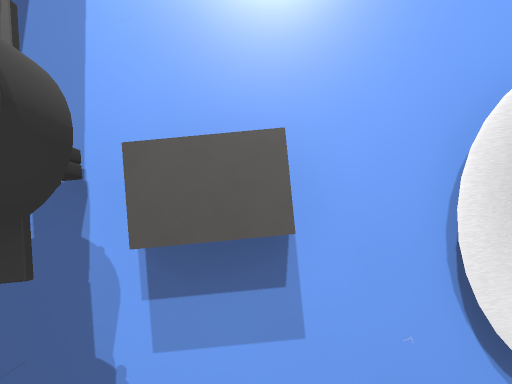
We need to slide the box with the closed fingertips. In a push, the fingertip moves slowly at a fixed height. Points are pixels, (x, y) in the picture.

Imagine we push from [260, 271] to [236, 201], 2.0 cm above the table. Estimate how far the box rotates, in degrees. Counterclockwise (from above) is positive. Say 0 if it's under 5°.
15
